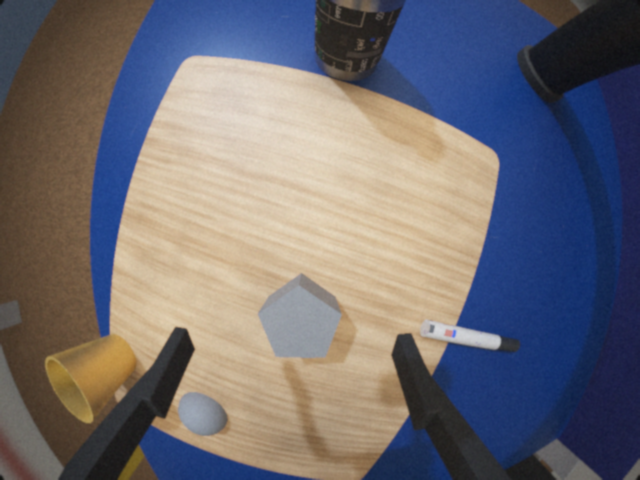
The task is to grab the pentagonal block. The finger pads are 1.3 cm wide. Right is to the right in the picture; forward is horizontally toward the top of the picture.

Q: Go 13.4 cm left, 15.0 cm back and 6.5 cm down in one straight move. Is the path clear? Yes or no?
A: Yes
